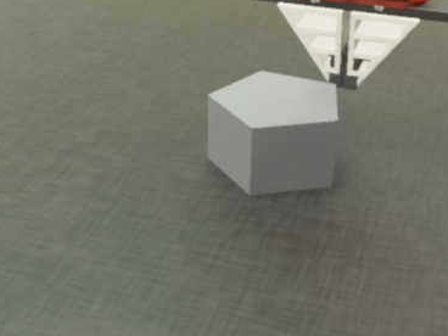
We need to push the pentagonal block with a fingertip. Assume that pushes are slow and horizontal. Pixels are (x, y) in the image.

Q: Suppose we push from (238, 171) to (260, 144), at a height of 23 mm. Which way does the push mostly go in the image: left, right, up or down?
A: up

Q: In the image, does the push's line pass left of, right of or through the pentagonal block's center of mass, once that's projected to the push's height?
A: Through it

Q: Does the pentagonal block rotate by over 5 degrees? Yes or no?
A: No
